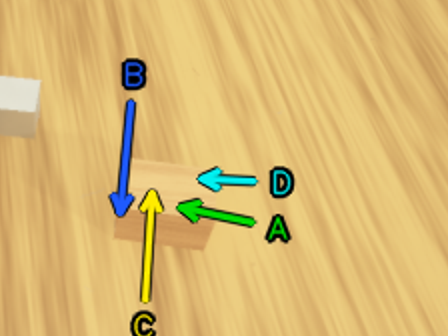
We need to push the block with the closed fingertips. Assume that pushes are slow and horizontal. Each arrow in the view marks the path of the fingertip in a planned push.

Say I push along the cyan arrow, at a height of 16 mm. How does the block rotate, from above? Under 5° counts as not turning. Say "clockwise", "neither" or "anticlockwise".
anticlockwise
